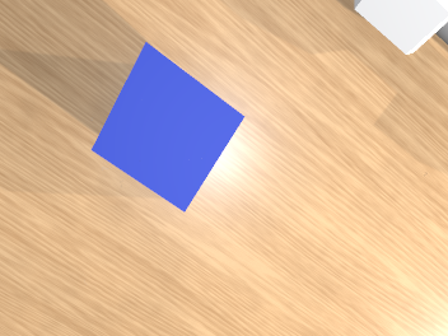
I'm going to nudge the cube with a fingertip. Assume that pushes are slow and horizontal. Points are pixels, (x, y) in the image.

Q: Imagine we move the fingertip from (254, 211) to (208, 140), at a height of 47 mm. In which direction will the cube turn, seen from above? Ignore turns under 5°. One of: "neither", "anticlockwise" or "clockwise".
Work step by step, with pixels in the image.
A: In the image, it goes mostly up.
The center of mass is at (173, 135).
The push's line passes right of the center of mass.
Pushing up, right of the center of mass, turns it counterclockwise.
Answer: anticlockwise
